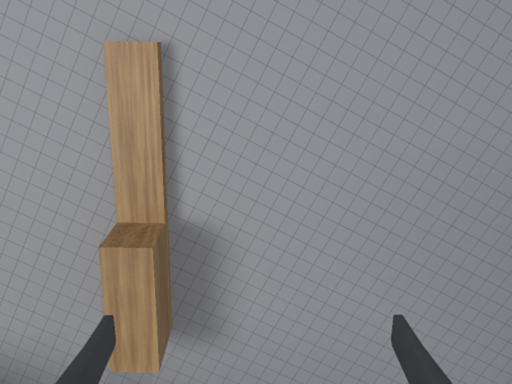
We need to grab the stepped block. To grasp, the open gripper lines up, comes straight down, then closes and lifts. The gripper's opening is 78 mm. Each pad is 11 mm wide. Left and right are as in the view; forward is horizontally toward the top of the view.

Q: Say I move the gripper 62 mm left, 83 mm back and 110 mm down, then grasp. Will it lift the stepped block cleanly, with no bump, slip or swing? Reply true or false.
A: true

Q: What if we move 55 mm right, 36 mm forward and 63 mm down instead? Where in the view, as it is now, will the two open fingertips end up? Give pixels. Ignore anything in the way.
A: [295, 153] and [496, 152]
